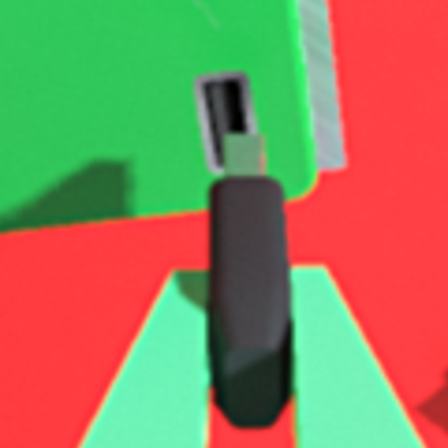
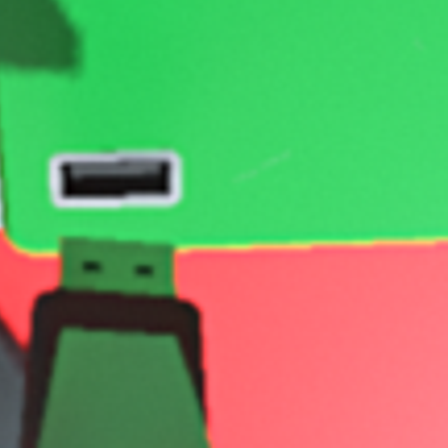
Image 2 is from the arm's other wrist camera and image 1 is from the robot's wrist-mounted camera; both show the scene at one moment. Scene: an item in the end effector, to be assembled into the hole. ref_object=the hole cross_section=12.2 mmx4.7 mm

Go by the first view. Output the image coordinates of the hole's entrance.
(227,123)
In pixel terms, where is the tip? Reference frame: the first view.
(243,177)
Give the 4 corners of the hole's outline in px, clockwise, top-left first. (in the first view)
(201,81), (240,77), (253,163), (216,167)
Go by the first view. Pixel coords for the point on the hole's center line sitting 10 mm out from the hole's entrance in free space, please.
(227,166)
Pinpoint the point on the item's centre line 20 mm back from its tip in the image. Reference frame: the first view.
(248,281)
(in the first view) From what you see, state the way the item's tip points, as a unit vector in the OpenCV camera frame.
[-0.03, -0.59, 0.81]
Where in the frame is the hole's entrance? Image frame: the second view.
(115,179)
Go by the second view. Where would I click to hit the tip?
(116,256)
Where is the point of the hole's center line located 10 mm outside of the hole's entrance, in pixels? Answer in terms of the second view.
(116,227)
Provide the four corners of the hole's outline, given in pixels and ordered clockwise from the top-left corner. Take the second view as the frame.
(58,162), (171,158), (171,196), (61,200)
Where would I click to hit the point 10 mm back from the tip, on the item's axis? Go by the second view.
(115,311)
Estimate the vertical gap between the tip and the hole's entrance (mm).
12.8
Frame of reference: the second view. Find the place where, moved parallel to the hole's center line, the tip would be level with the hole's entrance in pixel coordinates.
(116,193)
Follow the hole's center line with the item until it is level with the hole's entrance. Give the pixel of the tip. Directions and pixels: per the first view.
(242,121)
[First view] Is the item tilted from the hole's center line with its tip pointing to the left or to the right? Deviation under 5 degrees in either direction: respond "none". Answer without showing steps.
none
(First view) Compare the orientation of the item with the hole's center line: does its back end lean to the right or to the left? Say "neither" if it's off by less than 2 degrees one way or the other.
neither
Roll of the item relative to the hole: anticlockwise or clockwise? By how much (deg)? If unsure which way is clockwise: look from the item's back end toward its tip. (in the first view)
7 degrees clockwise
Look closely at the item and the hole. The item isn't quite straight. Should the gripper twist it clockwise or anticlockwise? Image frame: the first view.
anticlockwise
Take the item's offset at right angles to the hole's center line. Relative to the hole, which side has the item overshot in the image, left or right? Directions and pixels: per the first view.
Right
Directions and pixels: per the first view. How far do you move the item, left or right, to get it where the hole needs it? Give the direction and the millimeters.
1.8 mm left
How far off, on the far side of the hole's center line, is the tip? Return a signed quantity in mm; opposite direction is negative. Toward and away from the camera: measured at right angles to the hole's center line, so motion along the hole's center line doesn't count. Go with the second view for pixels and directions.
+1.8
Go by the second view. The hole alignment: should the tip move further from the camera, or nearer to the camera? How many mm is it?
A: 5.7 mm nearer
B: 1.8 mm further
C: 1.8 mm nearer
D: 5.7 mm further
C
